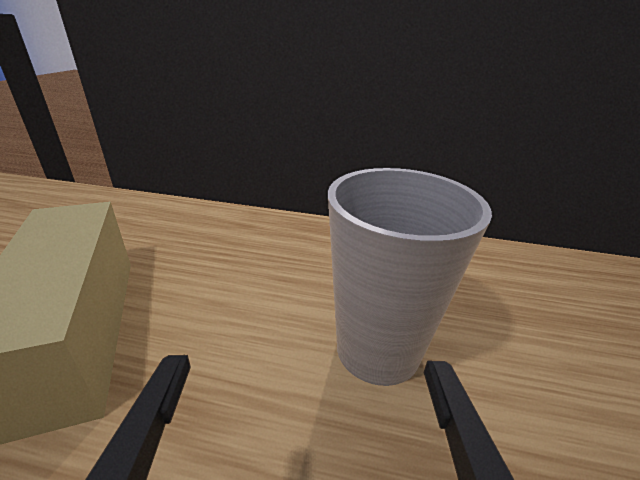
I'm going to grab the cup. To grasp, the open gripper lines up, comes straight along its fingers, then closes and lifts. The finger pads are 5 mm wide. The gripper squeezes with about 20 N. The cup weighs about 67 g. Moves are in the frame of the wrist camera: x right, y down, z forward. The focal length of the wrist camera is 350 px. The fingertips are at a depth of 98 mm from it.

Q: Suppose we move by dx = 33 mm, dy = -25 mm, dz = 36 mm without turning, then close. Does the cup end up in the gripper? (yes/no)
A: no

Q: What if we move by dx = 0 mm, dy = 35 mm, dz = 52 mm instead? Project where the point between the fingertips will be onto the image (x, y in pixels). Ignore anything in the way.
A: (313, 400)

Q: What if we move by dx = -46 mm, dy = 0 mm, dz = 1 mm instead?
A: (144, 362)
